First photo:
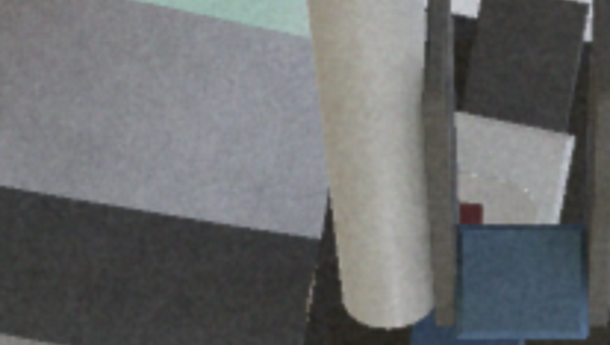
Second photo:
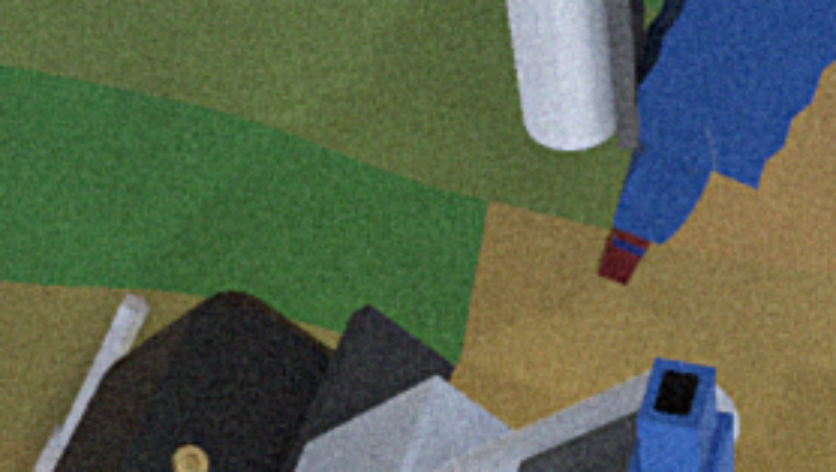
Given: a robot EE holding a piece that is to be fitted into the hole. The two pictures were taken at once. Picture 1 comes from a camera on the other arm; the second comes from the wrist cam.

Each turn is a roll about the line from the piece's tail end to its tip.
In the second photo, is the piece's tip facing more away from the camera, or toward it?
Away

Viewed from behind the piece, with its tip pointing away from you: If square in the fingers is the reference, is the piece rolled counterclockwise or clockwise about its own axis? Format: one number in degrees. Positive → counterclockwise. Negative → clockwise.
-10

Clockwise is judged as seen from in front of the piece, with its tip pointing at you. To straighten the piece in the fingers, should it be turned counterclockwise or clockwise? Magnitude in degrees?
10° clockwise
